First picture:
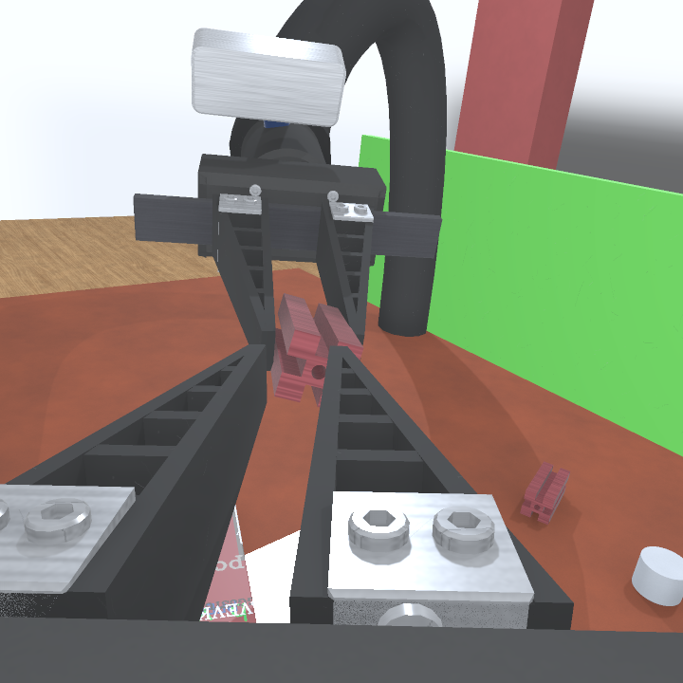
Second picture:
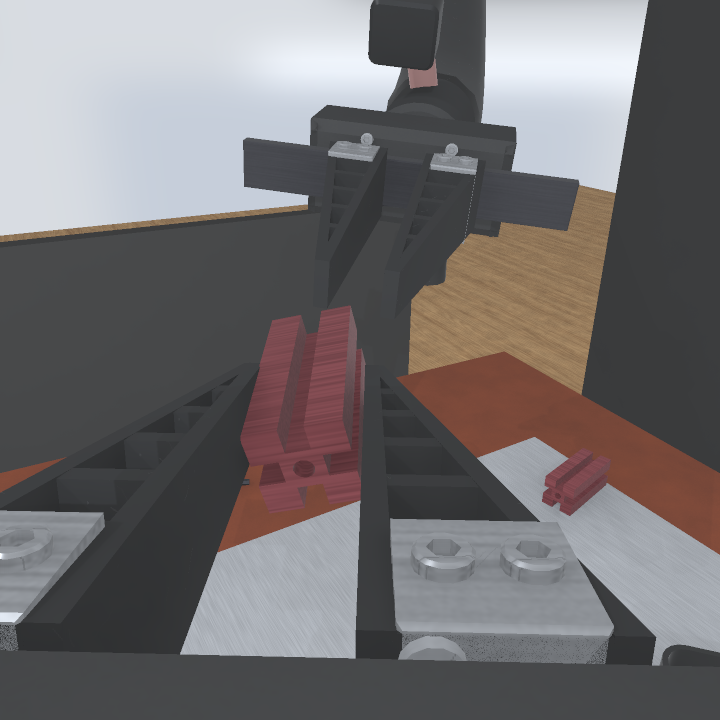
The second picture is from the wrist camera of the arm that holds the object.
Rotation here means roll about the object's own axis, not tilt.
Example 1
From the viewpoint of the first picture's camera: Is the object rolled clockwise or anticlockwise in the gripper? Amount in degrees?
Clockwise, 13 degrees
